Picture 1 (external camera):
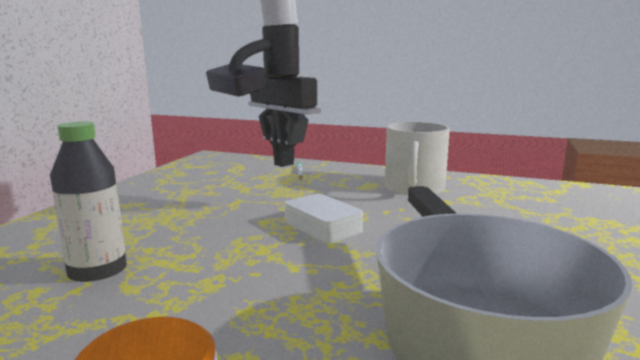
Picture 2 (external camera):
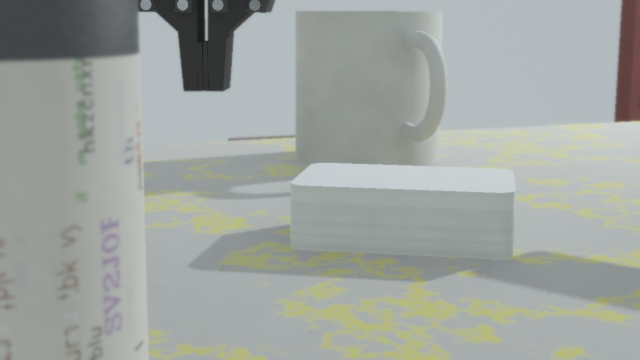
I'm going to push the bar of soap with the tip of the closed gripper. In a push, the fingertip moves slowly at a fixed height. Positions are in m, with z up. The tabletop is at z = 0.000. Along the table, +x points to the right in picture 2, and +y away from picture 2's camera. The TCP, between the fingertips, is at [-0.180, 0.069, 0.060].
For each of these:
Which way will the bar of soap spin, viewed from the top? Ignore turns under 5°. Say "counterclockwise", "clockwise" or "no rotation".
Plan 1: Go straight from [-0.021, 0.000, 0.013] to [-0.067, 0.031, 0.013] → no rotation
